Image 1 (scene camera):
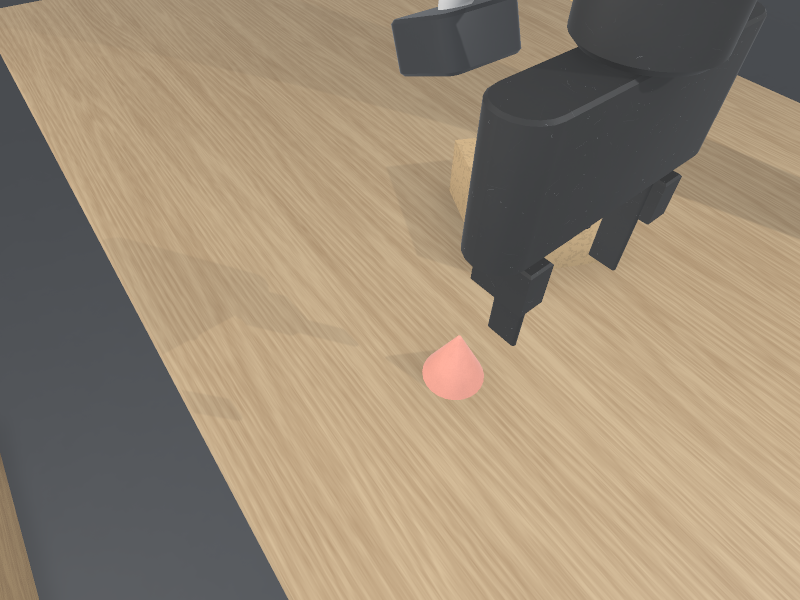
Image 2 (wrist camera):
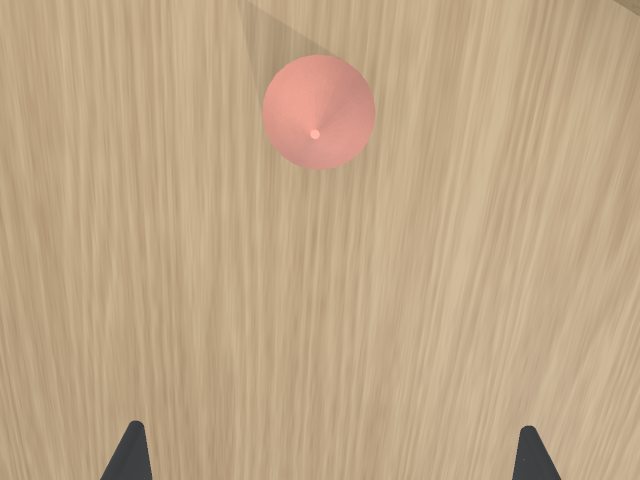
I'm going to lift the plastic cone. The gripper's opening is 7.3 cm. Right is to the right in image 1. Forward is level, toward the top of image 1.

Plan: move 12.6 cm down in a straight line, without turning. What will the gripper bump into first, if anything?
The table
